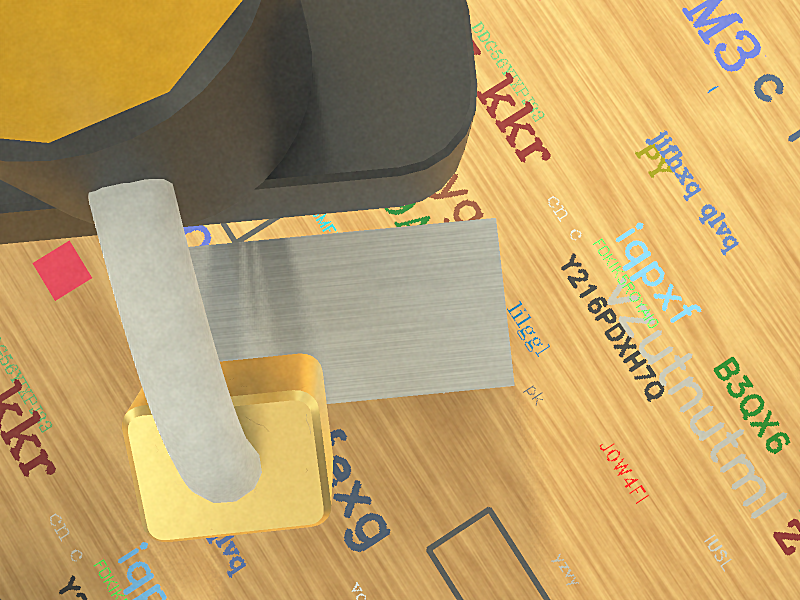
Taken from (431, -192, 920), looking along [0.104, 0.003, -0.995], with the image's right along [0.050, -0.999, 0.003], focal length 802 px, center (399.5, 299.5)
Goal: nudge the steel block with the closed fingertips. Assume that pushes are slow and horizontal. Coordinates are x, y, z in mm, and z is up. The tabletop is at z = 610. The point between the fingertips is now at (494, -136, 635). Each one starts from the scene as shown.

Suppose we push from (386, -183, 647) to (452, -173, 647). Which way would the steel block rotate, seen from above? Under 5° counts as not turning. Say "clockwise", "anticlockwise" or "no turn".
no turn

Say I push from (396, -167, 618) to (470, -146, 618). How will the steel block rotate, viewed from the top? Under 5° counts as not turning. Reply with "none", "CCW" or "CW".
CW

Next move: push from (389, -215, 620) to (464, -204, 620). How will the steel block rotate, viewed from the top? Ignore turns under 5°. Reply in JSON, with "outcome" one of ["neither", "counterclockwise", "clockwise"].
{"outcome": "counterclockwise"}

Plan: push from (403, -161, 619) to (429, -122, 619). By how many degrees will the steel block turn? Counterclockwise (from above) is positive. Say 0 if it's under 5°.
-17

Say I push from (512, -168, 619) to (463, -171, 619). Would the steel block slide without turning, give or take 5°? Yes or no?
Yes

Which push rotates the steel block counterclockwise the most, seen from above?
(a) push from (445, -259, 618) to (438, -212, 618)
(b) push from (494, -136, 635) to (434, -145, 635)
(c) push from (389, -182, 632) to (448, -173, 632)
(b)

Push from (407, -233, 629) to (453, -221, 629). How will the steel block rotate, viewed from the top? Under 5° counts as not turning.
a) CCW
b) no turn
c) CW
a

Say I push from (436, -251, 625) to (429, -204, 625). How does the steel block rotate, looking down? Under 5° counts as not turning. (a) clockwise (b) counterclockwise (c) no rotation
a
